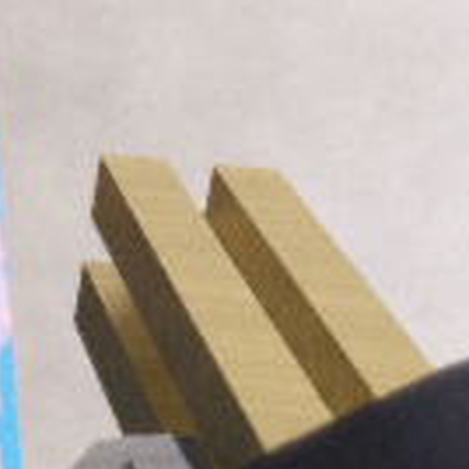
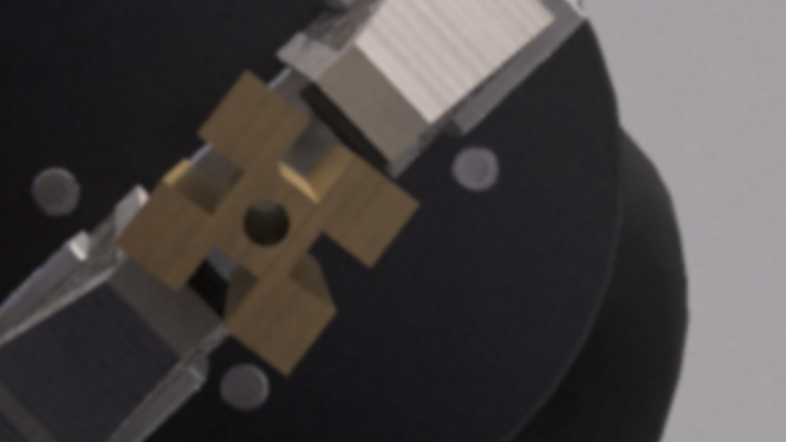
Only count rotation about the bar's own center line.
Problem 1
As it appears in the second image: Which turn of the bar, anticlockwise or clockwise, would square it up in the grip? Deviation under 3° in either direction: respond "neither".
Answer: Clockwise

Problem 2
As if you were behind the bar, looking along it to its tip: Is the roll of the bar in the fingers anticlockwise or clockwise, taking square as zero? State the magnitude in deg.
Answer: 8.8° clockwise

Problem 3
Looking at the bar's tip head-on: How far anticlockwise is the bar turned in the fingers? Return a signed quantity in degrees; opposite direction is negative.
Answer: 8.8
